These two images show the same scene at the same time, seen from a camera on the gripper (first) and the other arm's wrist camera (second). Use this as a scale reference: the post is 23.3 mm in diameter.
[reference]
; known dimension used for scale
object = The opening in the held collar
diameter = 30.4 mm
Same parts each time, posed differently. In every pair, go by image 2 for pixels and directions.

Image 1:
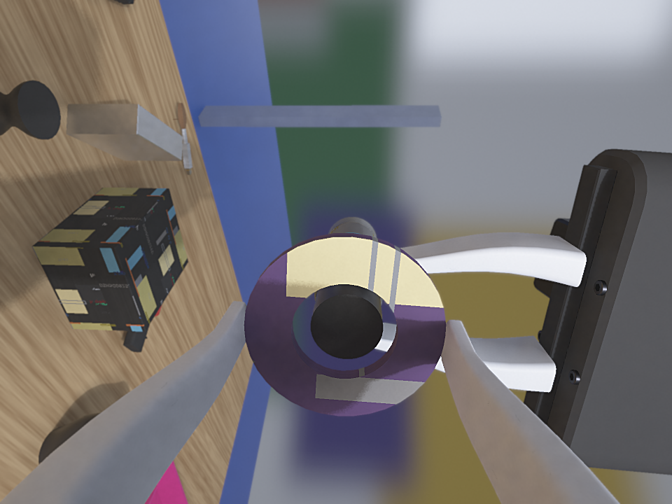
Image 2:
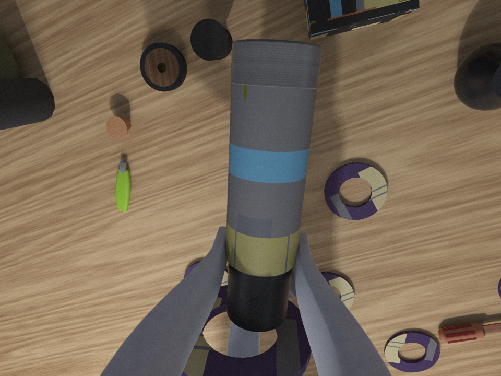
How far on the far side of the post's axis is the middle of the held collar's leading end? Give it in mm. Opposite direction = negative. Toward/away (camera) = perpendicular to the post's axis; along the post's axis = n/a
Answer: 0.9
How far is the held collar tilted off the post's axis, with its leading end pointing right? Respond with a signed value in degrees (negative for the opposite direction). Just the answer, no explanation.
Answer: 0
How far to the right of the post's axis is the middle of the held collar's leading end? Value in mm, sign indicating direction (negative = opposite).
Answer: -5.9
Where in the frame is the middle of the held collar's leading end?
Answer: (240, 326)
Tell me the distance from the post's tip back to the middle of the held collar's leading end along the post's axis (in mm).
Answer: 9.9 mm

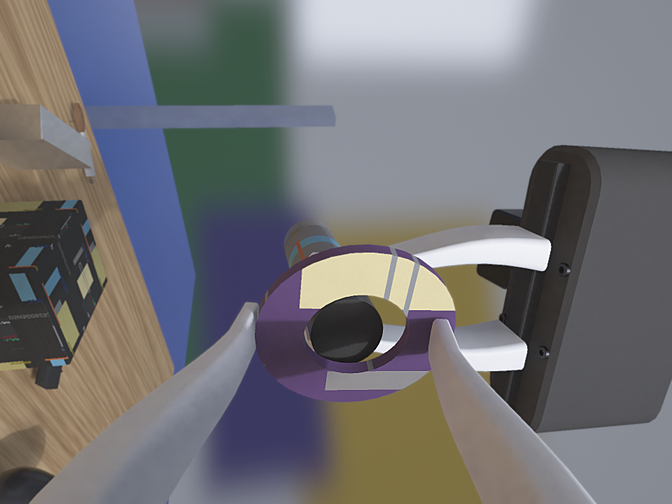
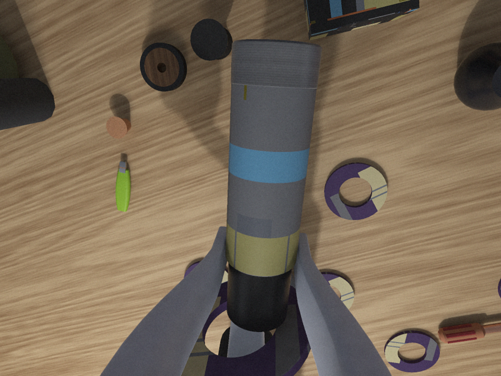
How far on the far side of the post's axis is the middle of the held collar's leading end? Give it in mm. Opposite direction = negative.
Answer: 0.0
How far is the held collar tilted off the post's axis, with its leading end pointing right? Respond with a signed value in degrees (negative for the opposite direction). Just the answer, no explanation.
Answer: -15
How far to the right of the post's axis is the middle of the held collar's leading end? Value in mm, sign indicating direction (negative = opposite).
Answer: -6.3
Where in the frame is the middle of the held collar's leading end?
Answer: (239, 323)
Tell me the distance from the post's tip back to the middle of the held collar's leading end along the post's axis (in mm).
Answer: 7.5 mm

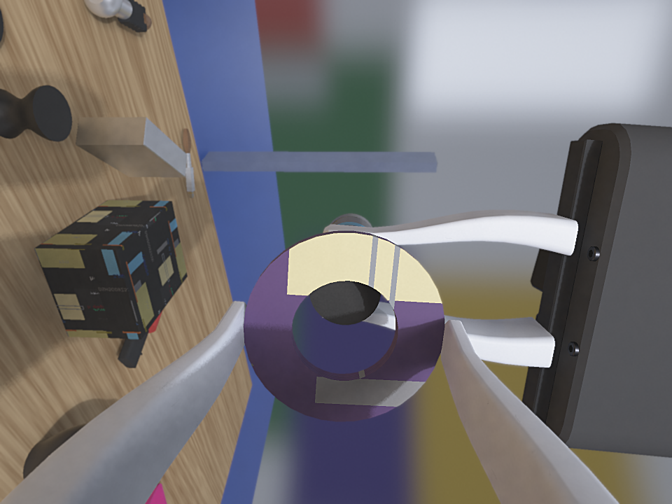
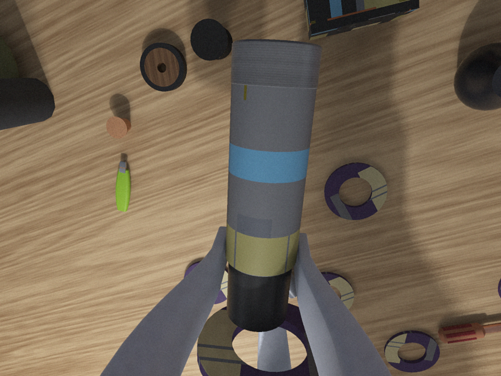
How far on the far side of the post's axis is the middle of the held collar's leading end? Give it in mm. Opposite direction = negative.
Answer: -0.5
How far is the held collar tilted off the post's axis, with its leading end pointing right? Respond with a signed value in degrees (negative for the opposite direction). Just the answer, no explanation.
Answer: 0
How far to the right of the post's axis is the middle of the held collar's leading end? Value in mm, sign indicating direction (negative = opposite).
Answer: 6.2
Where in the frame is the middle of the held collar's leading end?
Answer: (269, 341)
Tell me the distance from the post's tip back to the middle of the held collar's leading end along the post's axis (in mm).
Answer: 14.3 mm

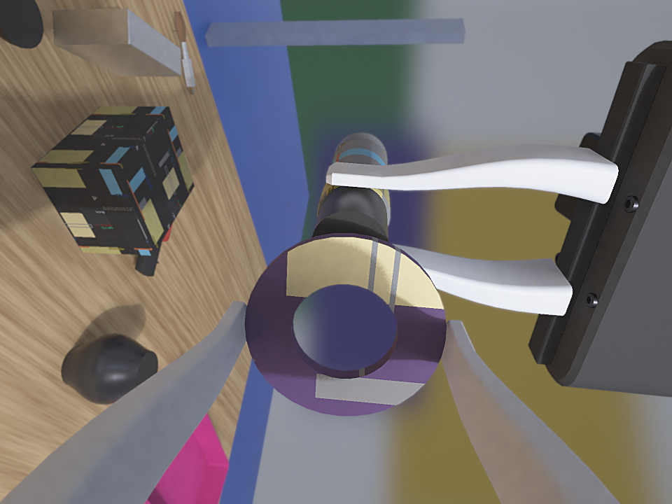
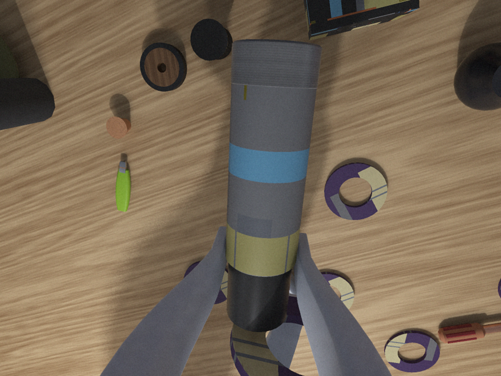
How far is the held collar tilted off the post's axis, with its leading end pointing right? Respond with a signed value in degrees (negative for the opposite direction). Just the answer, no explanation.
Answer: 9
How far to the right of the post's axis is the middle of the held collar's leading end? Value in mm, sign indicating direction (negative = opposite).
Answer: 19.2
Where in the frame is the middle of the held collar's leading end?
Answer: (302, 342)
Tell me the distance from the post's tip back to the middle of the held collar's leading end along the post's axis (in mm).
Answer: 13.5 mm

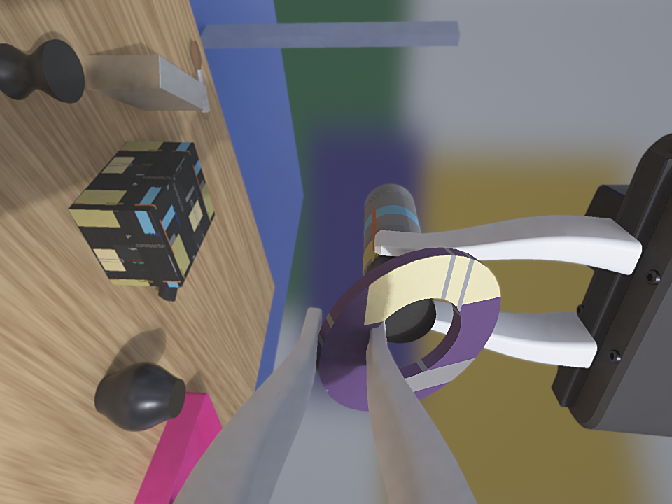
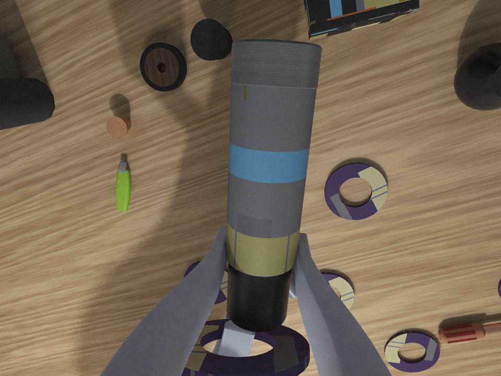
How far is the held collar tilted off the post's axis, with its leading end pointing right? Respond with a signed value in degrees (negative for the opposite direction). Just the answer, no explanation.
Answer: -3
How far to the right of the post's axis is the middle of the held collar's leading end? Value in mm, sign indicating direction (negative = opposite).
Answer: -6.5
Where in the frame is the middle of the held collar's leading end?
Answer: (238, 340)
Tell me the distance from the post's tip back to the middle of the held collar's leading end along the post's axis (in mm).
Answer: 16.1 mm

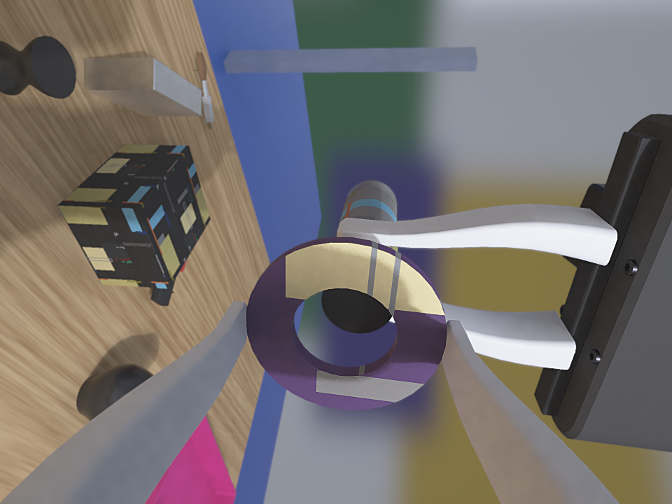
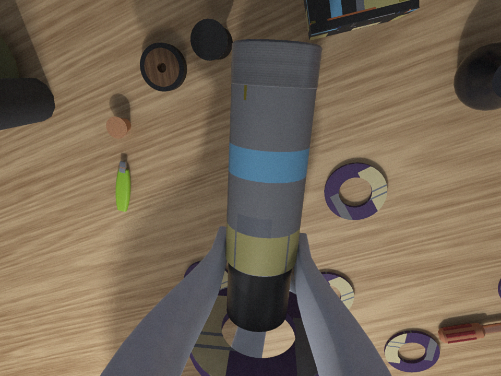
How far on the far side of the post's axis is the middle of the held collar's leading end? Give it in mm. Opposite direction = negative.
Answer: 2.9
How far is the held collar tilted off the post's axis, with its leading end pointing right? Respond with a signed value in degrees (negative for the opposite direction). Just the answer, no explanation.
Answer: 0
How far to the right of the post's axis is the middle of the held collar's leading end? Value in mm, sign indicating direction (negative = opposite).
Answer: 1.4
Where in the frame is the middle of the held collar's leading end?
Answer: (258, 326)
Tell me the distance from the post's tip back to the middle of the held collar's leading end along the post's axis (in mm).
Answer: 11.0 mm
